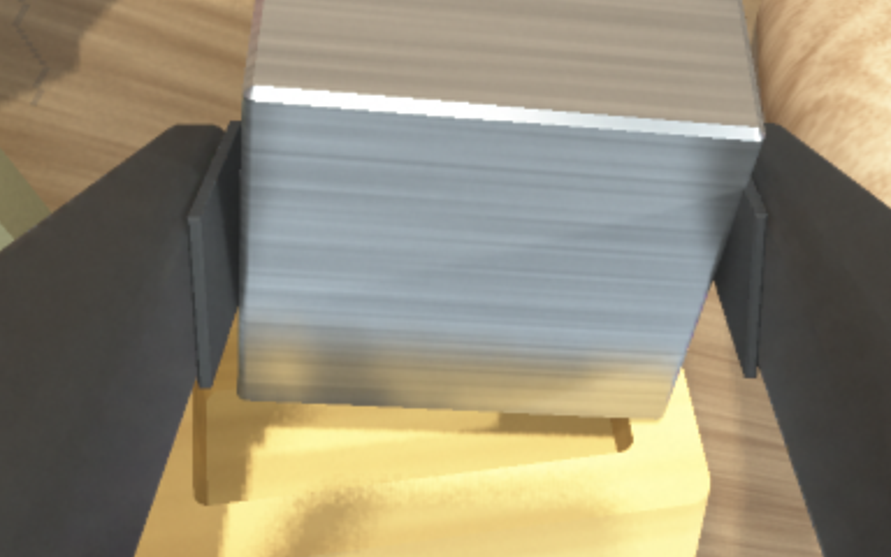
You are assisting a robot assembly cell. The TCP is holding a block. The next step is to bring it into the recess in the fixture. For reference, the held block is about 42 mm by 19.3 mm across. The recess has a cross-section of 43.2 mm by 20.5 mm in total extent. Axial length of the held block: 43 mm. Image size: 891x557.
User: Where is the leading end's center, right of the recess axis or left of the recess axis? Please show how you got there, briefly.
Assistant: Leading end at (456, 334), recess at (410, 390)
Gap along the axis ≈ 4.3 mm
Pushed straight in, it lands at (456, 358)
Its miss has a component of 47.4 px right
Scale that way ≈ 9.77 px/mm
Offset = 47.4 / 9.77 = 4.9 mm
Answer: Right
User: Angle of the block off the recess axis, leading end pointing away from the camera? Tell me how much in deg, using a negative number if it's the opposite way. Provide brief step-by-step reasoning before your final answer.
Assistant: Leading end at (456, 334)
30 mm back along its center line: (492, 134)
If it were straight, that would be at (453, 137)
The difference has a component of 3.1 px farther from the camera
At about 8.36 px/mm, that's 3.1 / 8.36 = 0.4 mm
Its tail end leans asin(0.4 / 30) = 1° that way, so its leading end points closer to the camera
Answer: -1
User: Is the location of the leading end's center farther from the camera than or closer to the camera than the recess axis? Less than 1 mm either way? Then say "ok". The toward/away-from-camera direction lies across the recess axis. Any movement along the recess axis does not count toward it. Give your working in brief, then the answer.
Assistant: Leading end at (456, 334), recess at (410, 390)
Gap along the axis ≈ 4.3 mm
Pushed straight in, it lands at (456, 358)
Its miss has a component of 29.0 px farther from the camera
Scale that way ≈ 8.13 px/mm
Offset = 29.0 / 8.13 = 3.6 mm
Answer: Farther
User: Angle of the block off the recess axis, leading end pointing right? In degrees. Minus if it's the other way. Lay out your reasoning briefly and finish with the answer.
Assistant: Leading end at (456, 334)
30 mm back along its center line: (492, 134)
If it were straight, that would be at (453, 137)
The difference has a component of 39.4 px right
At about 11.34 px/mm, that's 39.4 / 11.34 = 3.5 mm
Its tail end leans asin(3.5 / 30) = 7° that way, so its leading end points left
Answer: -7
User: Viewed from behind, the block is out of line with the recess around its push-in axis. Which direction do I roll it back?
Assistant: Counterclockwise
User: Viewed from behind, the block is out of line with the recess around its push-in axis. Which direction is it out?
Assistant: Clockwise
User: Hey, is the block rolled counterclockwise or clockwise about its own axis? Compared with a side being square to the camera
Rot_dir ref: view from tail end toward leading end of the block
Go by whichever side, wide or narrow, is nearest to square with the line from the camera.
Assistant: Counterclockwise
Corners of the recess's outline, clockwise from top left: (192, 332), (601, 287), (636, 450), (193, 507)
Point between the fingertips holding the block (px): (482, 194)
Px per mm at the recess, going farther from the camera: 8.3
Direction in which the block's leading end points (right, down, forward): [-0.19, 0.68, 0.70]
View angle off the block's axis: 37 degrees
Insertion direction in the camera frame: [-0.08, 0.68, 0.73]
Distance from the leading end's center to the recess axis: 6.0 mm
